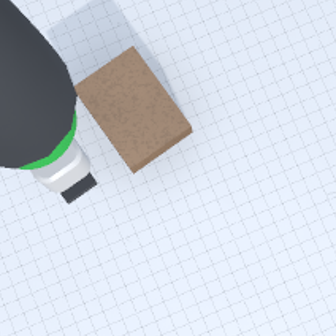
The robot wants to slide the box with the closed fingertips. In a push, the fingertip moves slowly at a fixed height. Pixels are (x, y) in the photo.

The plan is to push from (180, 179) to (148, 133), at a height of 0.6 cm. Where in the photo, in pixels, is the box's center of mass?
(133, 110)

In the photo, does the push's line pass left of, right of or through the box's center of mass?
Through it

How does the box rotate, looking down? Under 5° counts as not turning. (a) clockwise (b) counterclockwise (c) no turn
c
